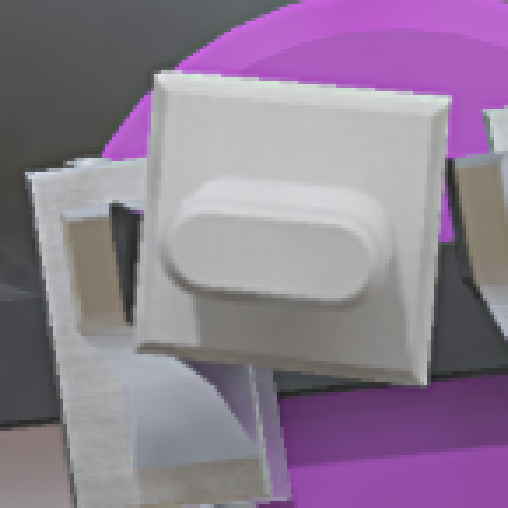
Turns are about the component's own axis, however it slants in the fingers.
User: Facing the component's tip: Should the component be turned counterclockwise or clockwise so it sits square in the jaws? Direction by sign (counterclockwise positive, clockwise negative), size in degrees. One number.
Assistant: 14
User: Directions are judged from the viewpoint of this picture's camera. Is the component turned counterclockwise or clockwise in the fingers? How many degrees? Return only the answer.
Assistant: clockwise, 14°
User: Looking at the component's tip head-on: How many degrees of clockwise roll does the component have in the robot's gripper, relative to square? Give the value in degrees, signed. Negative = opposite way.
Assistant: 14
